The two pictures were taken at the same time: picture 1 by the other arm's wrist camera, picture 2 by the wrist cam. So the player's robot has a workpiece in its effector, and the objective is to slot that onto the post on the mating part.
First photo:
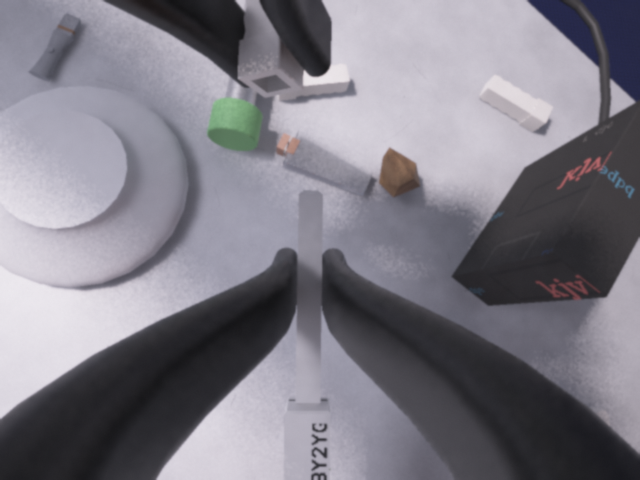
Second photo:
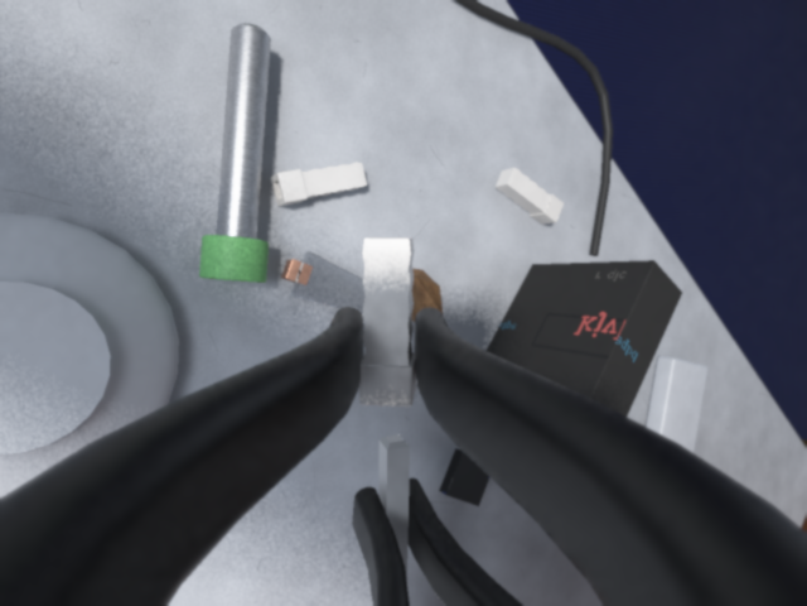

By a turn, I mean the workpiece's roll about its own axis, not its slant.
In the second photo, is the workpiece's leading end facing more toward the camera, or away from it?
away
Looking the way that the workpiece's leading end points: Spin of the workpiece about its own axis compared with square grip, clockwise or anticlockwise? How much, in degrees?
7° clockwise
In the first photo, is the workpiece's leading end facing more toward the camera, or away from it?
toward
